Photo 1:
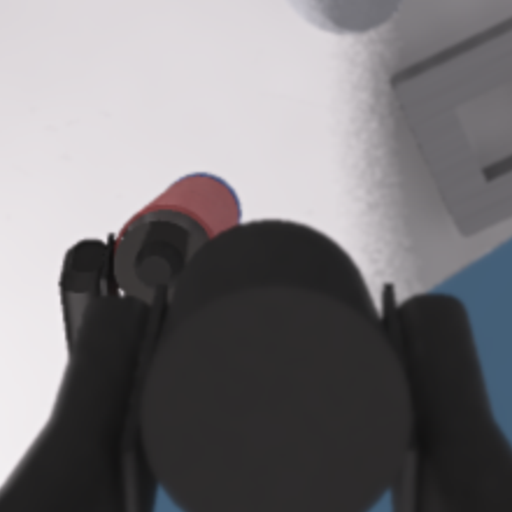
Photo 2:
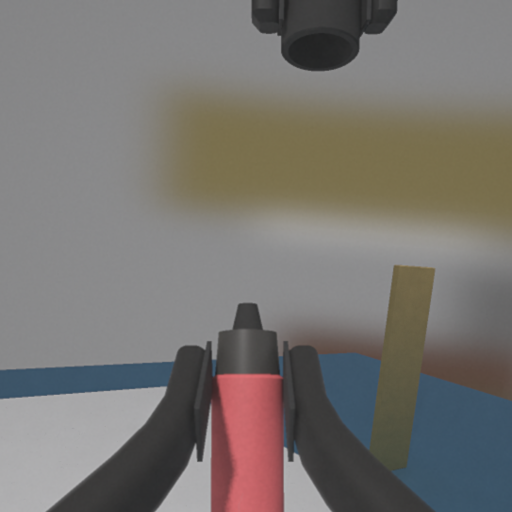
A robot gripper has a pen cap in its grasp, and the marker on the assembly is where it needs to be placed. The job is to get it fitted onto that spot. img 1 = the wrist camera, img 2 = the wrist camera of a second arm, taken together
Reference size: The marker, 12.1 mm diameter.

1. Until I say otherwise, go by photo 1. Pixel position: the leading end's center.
[271, 318]
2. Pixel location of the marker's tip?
[154, 271]
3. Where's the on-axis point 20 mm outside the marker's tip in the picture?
[135, 297]
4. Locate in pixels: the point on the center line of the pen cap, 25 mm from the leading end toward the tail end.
[275, 401]
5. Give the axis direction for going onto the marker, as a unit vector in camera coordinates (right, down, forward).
[0.01, -0.13, 0.99]
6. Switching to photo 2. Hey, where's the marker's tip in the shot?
[247, 304]
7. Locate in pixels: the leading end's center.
[319, 51]
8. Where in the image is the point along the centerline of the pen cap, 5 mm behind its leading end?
[320, 27]
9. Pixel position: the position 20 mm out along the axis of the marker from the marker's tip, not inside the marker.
[247, 200]
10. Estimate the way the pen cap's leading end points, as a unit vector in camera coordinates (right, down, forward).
[-0.03, 1.00, -0.06]
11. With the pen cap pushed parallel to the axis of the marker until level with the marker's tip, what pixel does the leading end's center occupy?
[322, 307]
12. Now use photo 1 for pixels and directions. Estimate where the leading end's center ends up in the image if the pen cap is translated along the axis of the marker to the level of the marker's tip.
[280, 244]
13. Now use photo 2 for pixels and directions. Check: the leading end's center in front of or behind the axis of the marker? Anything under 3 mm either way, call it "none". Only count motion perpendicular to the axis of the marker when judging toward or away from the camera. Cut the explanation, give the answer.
behind
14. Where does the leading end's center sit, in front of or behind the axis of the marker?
behind
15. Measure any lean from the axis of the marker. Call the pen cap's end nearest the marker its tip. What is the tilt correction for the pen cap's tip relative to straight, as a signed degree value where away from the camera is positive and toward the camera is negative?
-2°
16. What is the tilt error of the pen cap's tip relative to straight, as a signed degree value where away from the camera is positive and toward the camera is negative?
+2°
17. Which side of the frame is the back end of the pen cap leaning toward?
Right
